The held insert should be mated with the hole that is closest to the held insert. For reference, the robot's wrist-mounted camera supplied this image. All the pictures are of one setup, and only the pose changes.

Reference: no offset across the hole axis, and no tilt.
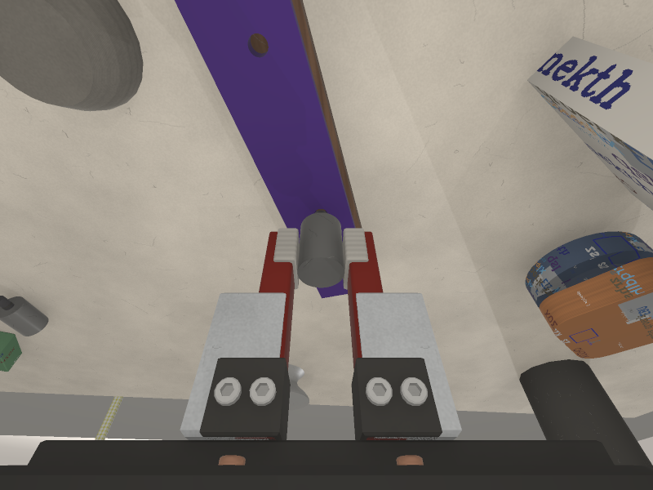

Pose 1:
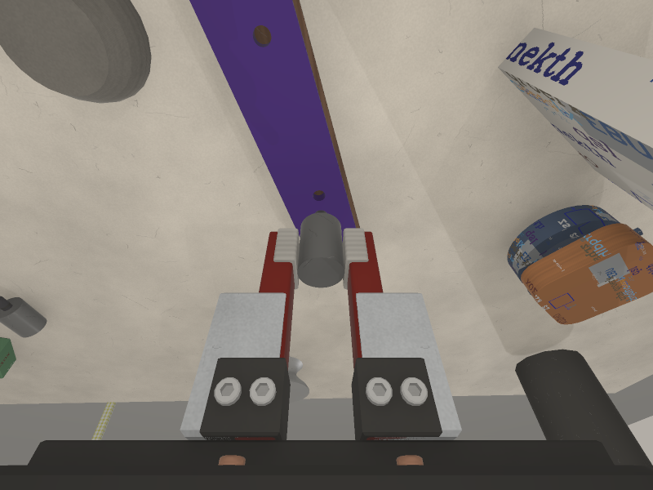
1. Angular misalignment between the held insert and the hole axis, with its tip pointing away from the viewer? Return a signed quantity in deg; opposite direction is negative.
-1
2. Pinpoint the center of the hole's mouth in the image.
[319, 195]
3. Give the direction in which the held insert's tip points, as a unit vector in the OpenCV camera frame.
[0.00, -0.70, 0.71]
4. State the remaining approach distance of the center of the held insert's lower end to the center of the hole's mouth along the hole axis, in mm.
14.7 mm

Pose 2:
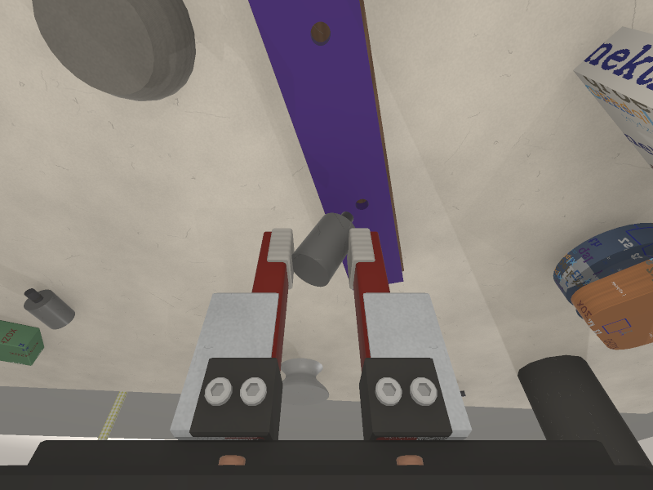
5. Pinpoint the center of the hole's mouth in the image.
[362, 204]
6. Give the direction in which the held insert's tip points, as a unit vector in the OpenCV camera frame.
[0.48, -0.65, 0.59]
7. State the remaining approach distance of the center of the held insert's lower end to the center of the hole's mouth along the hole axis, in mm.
7.1 mm

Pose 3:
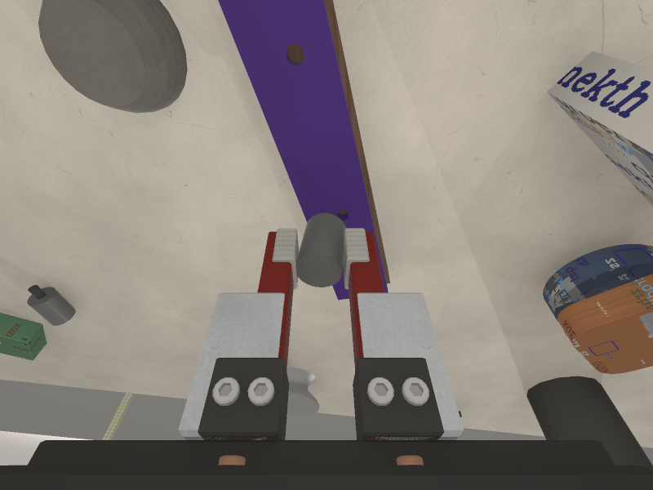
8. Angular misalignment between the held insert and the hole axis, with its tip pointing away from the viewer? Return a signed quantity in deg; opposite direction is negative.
+1
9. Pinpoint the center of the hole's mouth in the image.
[342, 215]
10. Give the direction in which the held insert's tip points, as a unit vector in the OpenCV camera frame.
[0.13, -0.65, 0.75]
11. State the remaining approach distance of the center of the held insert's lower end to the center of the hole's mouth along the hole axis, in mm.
5.5 mm

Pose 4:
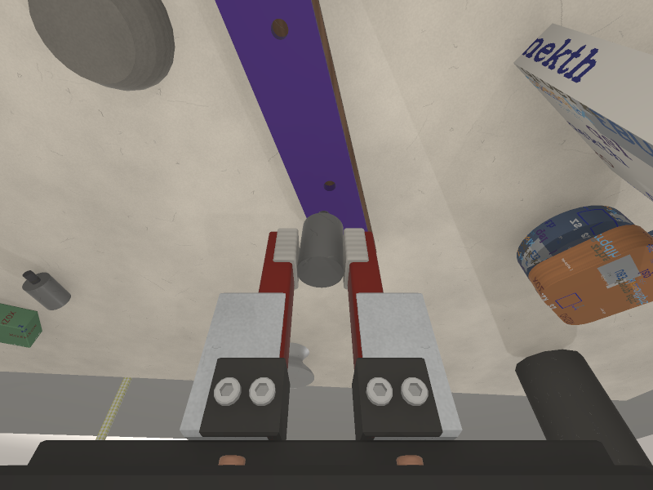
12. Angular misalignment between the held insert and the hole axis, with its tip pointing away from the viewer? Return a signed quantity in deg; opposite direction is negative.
+1
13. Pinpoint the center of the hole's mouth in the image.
[329, 186]
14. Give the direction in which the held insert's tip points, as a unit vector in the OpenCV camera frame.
[0.05, -0.69, 0.72]
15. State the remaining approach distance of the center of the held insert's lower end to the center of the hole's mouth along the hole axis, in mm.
21.5 mm
